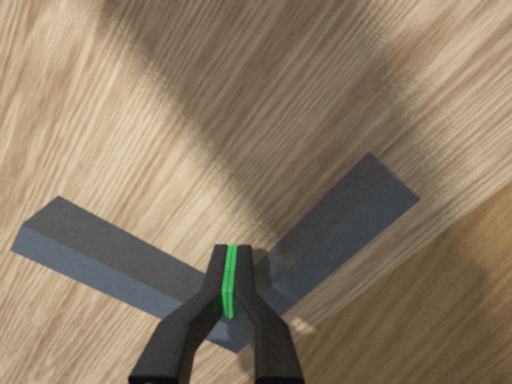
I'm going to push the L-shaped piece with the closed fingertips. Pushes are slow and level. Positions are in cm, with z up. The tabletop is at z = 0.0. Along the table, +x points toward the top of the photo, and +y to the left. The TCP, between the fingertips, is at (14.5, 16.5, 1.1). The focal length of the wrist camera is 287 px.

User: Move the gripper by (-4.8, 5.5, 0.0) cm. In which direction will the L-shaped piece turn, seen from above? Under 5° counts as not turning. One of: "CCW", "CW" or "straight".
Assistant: straight

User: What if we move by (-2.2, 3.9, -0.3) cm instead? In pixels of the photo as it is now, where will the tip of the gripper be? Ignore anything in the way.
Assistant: (164, 285)

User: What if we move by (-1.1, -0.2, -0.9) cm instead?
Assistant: (239, 261)
